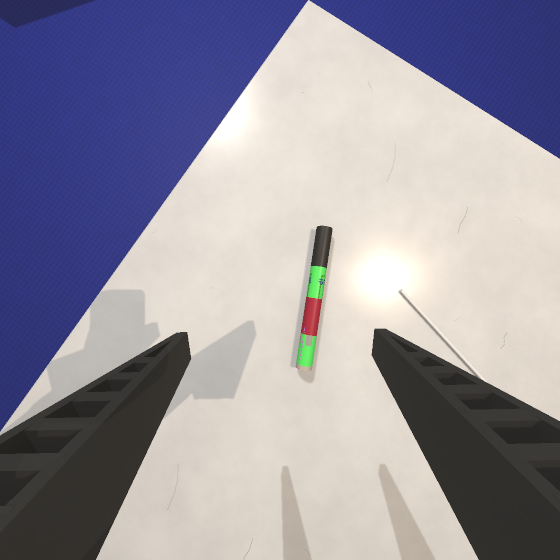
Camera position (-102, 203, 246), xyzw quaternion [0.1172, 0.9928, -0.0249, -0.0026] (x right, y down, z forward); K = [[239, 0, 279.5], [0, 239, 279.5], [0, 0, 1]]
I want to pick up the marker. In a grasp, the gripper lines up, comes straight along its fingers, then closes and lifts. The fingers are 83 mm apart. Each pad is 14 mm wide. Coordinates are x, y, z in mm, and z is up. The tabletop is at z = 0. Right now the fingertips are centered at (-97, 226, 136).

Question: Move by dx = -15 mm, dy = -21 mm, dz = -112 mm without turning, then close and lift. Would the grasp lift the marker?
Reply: No
